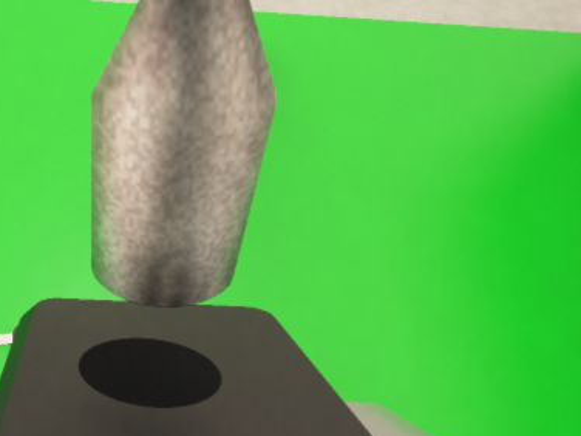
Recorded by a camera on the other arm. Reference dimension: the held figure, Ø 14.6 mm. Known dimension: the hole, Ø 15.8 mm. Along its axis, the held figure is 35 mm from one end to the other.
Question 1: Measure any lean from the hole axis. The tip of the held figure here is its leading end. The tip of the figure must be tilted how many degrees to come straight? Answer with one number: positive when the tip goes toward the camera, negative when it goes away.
+15°

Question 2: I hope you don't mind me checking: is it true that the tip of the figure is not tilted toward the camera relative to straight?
Yes

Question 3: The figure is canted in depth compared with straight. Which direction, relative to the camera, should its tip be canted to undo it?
Toward the camera

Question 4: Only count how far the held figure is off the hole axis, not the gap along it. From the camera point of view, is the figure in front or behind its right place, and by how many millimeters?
Behind, 2.2 mm
